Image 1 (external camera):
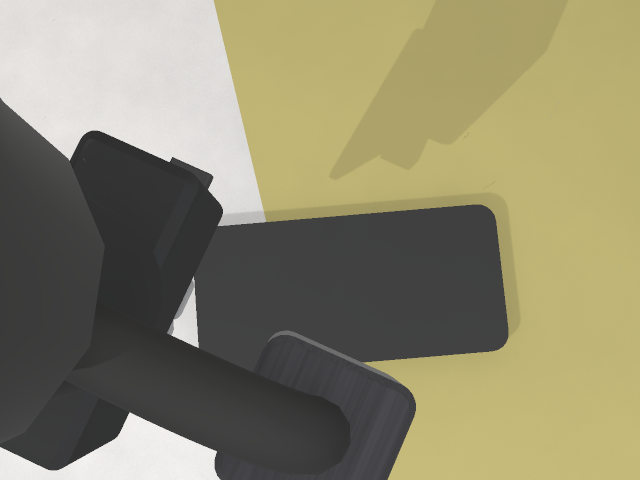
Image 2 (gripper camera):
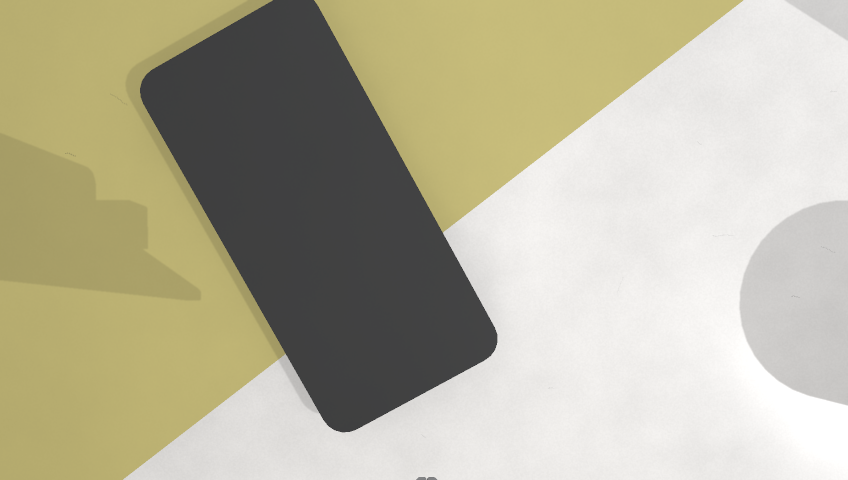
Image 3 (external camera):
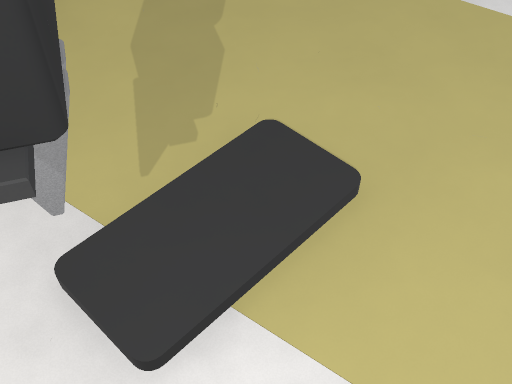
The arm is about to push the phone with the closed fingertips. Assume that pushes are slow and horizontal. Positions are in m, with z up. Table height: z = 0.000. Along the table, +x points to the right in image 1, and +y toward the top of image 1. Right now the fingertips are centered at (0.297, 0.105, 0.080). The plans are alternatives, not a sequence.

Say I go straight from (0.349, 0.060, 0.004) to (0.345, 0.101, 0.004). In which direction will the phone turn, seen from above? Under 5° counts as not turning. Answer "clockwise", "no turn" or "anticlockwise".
clockwise

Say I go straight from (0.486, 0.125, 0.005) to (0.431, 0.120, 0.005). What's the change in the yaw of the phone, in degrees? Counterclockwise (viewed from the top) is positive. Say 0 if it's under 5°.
0

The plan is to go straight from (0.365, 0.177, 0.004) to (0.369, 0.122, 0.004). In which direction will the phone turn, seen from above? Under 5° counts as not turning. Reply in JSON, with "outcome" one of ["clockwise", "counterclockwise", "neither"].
{"outcome": "neither"}

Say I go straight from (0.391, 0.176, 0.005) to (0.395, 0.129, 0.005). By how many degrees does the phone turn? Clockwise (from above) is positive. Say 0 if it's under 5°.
16

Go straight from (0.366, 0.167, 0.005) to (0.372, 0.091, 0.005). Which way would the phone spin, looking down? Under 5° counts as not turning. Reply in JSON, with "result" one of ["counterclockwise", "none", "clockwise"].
{"result": "none"}
